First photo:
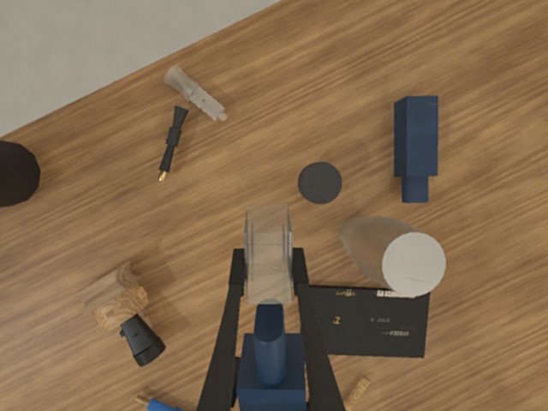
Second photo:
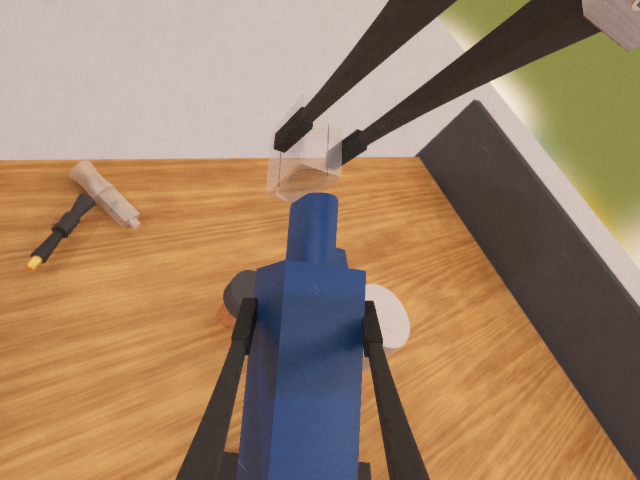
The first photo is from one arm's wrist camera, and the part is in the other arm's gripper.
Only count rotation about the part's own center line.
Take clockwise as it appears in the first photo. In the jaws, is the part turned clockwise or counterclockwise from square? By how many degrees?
counterclockwise, 24.8°

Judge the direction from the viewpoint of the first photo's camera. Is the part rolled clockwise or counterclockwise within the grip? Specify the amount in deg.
counterclockwise, 24.8°
